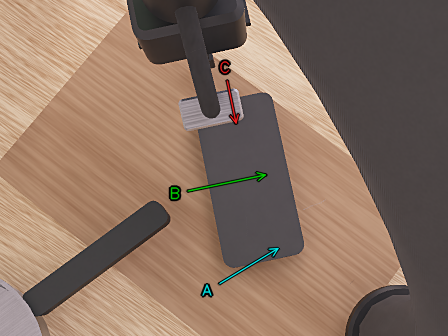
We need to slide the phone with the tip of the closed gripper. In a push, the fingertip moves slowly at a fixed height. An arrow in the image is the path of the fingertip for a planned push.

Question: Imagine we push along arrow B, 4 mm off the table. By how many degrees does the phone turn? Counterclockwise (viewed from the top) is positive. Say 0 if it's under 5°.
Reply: 0

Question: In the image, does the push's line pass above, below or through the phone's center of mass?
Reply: Through it

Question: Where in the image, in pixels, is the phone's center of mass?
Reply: (248, 178)

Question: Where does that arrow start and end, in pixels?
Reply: From (187, 191) to (265, 174)
